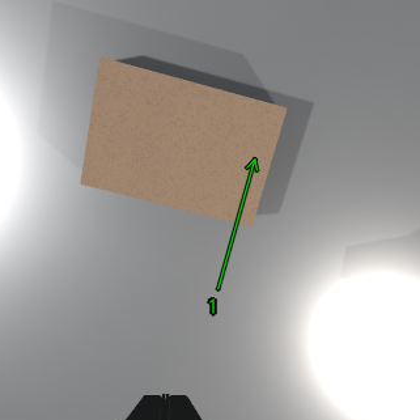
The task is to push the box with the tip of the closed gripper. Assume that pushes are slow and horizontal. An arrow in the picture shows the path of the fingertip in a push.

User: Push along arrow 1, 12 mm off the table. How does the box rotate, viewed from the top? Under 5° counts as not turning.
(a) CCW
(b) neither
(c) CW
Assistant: a
